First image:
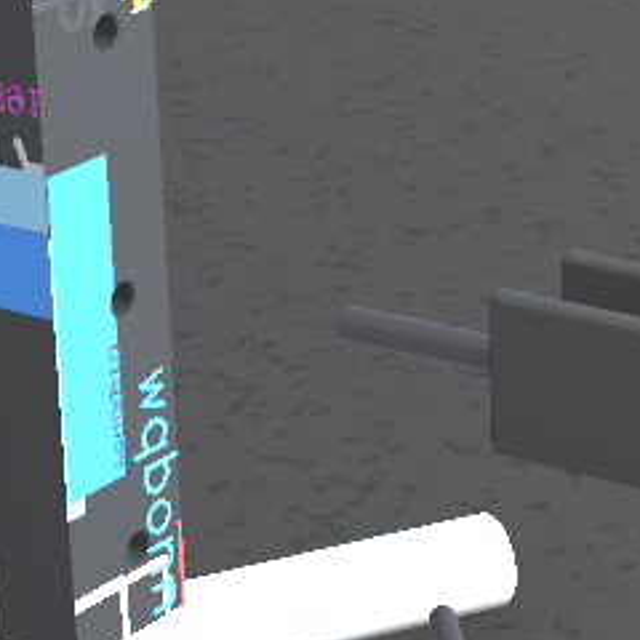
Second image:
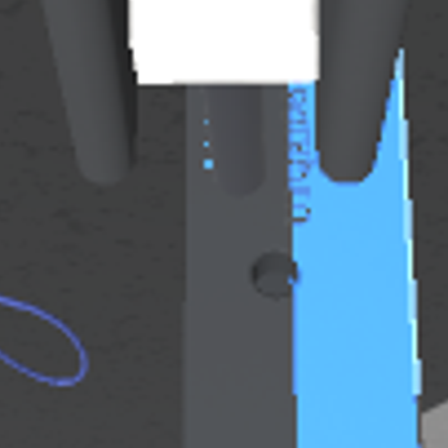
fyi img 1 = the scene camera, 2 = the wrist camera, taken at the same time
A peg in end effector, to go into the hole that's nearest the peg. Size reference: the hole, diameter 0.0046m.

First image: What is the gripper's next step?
Shift the peg 3.4 mm toward the bottom of the picture and 2.2 mm toward the viewer. Then push it straight in.
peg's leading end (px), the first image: (346, 323)
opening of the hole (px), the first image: (123, 300)
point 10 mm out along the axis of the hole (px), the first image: (185, 315)
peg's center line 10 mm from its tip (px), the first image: (415, 337)
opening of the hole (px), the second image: (276, 272)
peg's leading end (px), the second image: (239, 171)
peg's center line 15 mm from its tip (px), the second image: (233, 94)
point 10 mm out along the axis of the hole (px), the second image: (277, 238)
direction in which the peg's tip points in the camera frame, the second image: [0.09, 0.44, 0.89]
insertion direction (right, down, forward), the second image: [0.07, 0.44, 0.90]
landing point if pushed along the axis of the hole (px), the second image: (241, 293)
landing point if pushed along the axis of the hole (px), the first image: (139, 276)
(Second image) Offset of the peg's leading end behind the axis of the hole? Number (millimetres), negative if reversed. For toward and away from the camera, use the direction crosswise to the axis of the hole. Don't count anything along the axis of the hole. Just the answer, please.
-2.2
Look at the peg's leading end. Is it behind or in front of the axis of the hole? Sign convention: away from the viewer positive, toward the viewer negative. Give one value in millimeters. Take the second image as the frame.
-2.2
